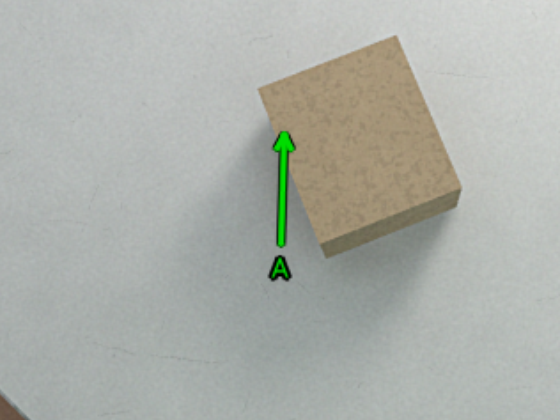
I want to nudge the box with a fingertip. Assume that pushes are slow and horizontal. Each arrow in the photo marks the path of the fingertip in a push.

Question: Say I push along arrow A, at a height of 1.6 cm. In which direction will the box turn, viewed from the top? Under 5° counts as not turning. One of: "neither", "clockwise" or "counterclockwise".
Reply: clockwise

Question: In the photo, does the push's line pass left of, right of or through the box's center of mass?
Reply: Left of it

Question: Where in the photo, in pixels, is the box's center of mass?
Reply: [360, 150]

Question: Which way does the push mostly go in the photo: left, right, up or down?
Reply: up

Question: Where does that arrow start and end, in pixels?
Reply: From [281, 244] to [284, 134]
